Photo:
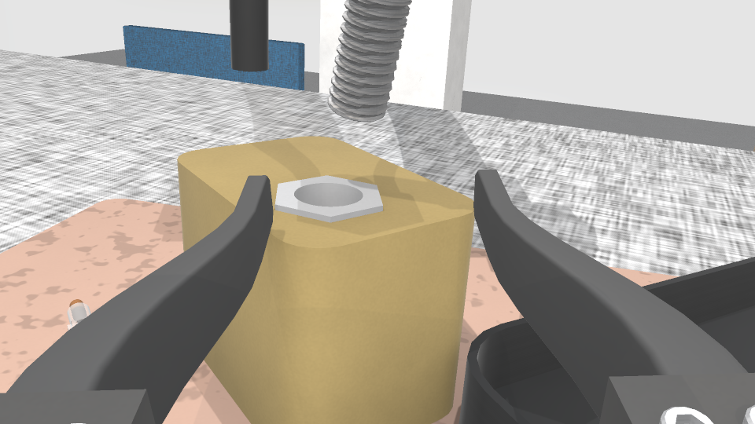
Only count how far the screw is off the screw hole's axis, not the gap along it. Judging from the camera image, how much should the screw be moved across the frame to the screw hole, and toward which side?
6 mm toward the left
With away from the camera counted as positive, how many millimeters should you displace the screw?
-12 mm
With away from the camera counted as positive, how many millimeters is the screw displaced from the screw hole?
12 mm
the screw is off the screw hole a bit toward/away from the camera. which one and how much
away, 12 mm
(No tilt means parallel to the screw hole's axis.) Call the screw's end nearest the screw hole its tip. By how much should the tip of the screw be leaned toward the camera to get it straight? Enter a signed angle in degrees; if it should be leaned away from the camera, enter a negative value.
14°
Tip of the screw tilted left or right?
Left
